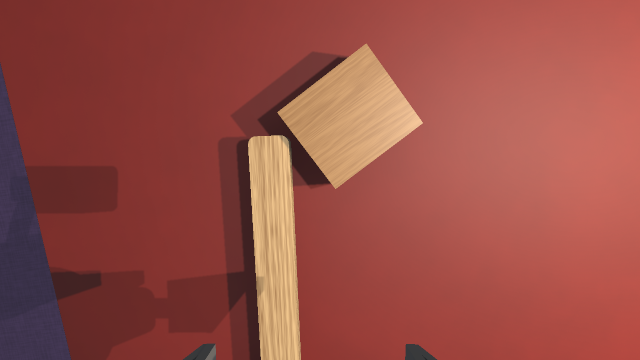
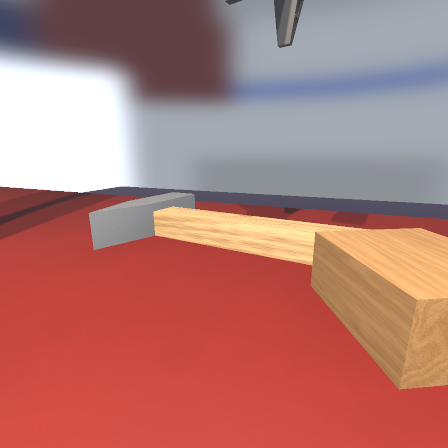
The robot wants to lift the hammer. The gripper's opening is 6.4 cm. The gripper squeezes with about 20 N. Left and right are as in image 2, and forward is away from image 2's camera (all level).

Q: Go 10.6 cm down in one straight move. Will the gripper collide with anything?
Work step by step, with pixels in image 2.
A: Path of the gripper's tip: (264, 27) to (259, 204)
Height above the table: 14.8 cm to 4.3 cm
Nothing is in the way.
Answer: No
